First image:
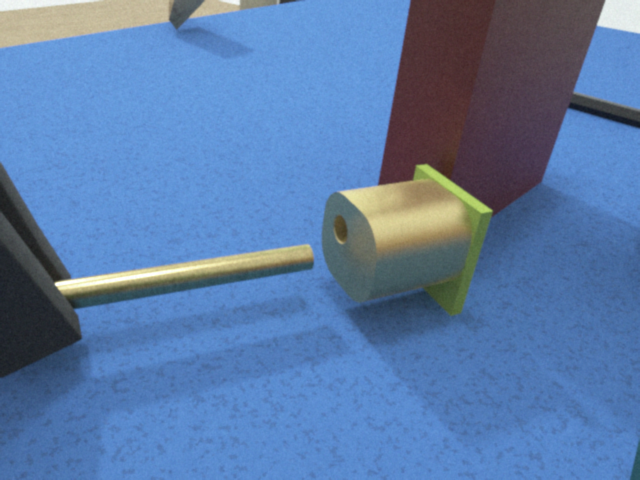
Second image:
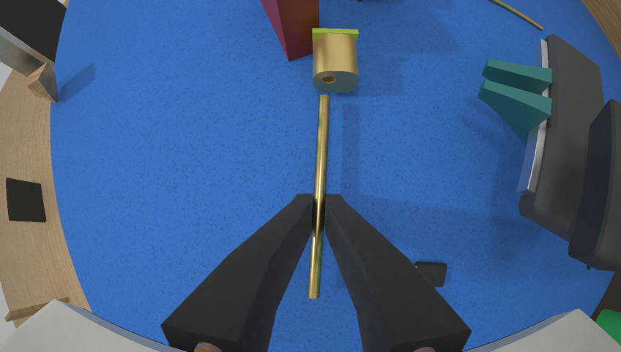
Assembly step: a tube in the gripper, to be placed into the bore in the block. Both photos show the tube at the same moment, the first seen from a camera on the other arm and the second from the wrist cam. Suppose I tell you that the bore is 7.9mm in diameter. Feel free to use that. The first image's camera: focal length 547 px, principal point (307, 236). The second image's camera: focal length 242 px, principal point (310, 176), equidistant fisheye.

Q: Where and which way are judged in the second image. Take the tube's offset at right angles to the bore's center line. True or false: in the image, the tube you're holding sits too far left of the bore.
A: True

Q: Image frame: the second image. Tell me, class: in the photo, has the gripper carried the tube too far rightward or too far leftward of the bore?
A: It has carried it too far leftward.

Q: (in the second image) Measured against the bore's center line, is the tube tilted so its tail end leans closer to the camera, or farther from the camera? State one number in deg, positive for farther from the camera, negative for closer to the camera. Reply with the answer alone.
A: 0

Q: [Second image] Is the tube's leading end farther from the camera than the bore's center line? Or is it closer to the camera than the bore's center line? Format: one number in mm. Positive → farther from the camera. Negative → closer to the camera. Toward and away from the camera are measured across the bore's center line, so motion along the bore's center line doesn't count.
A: 9.5
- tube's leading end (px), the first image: (308, 256)
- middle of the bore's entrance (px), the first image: (340, 229)
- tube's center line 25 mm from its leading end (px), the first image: (224, 270)
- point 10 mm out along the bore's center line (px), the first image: (308, 234)
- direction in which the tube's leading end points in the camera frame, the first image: [0.92, -0.13, 0.38]
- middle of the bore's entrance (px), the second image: (328, 79)
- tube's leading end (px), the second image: (324, 97)
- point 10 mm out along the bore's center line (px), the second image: (328, 93)
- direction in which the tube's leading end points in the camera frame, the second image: [0.06, -0.99, 0.15]
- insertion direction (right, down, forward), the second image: [0.02, -0.99, 0.14]
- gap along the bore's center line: 7.8 mm
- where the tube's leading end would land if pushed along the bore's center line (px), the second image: (324, 87)
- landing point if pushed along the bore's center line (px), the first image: (332, 252)

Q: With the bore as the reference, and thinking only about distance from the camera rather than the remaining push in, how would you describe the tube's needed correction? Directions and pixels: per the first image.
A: Closer to the camera

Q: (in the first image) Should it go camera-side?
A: Yes.
